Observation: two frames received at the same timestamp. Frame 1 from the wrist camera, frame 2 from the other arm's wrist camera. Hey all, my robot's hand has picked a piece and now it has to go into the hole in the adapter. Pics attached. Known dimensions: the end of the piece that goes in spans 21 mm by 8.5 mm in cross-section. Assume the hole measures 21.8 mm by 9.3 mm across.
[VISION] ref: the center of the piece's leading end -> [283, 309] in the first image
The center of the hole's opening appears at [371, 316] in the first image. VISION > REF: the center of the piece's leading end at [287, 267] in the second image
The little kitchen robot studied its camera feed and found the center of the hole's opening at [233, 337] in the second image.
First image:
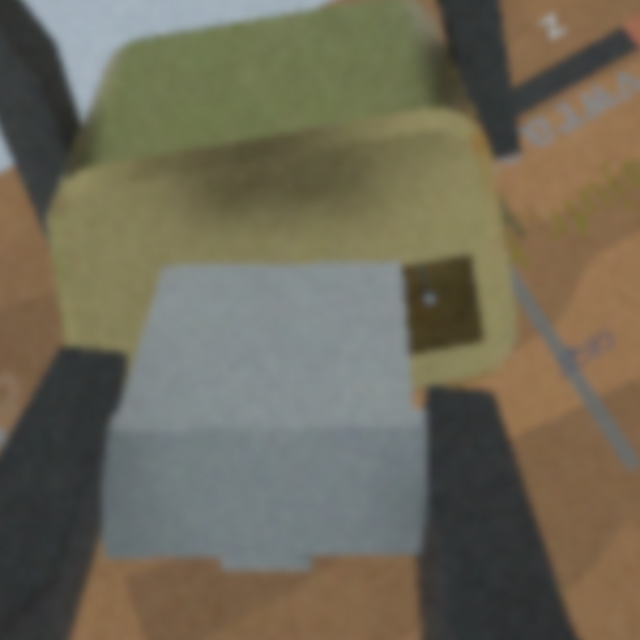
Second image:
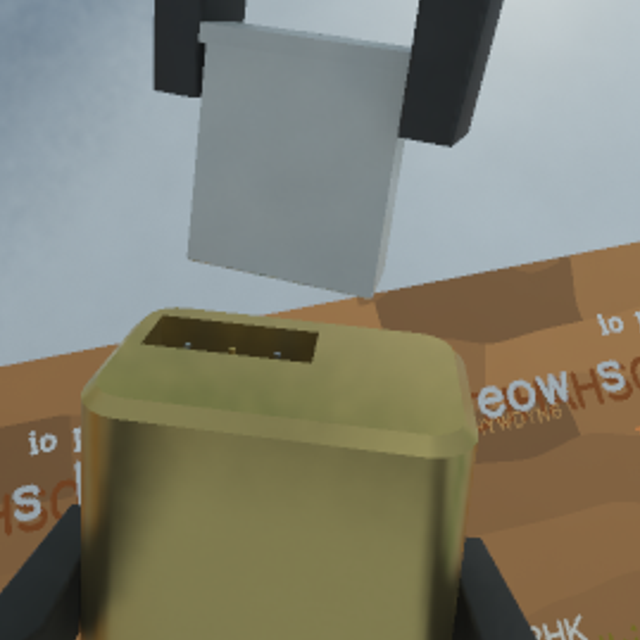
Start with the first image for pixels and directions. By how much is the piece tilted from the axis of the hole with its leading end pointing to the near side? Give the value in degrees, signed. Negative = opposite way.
-1

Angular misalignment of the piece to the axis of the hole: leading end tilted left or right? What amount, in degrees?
3° right

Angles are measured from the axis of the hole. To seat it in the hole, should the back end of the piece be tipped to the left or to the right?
right

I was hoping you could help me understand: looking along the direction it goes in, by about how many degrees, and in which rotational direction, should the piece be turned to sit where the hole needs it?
8° counterclockwise

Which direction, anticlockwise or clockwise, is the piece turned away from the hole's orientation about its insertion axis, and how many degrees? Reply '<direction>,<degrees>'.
clockwise,8

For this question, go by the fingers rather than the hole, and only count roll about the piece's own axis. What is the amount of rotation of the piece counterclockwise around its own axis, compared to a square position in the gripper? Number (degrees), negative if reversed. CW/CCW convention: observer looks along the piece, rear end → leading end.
7

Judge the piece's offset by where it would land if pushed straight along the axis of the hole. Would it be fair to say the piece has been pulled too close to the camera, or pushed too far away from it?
pulled

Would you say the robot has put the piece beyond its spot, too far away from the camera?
No

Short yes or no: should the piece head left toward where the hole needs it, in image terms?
No

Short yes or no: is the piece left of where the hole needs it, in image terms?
Yes

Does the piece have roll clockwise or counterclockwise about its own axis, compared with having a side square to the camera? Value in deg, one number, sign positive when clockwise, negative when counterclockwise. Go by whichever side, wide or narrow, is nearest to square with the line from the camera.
-7
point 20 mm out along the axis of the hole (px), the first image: [389, 435]
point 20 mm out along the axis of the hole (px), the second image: [240, 189]
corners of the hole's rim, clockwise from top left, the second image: [162, 315], [319, 332], [311, 363], [140, 343]
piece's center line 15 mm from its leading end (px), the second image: [303, 138]
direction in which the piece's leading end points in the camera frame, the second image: [-0.12, 0.96, 0.24]
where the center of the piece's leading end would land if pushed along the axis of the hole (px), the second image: [280, 378]
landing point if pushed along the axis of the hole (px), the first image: [281, 240]
